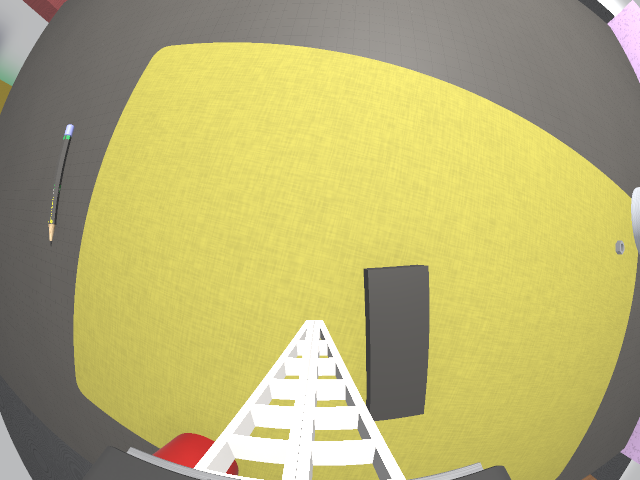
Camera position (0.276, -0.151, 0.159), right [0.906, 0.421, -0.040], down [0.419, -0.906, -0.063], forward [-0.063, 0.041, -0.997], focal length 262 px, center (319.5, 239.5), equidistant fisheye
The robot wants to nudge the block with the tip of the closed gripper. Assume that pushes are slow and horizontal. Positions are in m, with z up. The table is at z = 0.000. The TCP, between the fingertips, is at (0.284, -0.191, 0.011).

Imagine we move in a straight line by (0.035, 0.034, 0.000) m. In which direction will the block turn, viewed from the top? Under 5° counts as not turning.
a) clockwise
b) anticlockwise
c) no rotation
a
